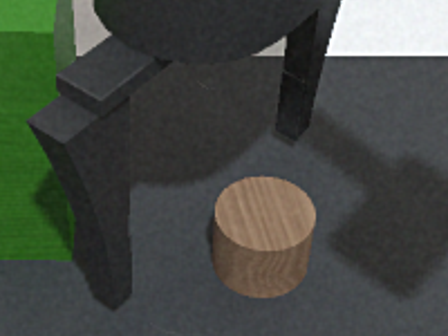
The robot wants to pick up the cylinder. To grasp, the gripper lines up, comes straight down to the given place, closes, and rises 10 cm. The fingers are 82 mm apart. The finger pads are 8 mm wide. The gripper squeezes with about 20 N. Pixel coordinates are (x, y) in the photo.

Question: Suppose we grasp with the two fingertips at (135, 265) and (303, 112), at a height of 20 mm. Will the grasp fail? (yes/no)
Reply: yes
